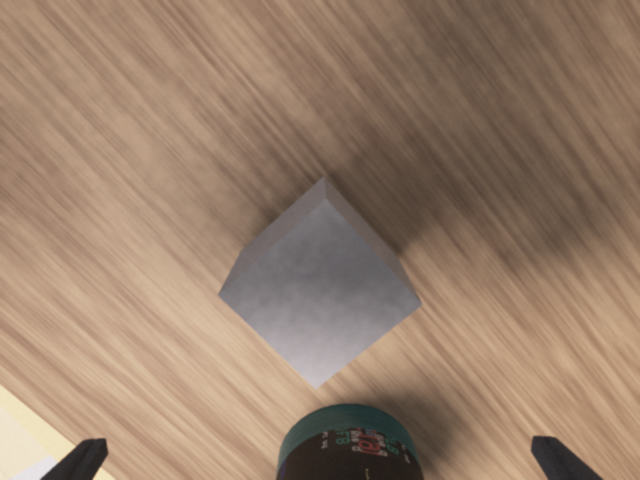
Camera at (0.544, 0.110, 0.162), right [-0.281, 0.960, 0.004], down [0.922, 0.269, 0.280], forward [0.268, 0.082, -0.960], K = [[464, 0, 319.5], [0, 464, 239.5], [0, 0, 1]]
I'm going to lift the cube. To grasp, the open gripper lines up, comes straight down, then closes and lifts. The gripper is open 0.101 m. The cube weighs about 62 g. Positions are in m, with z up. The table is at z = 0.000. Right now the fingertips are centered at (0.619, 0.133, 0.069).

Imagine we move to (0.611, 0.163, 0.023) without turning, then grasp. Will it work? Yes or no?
No
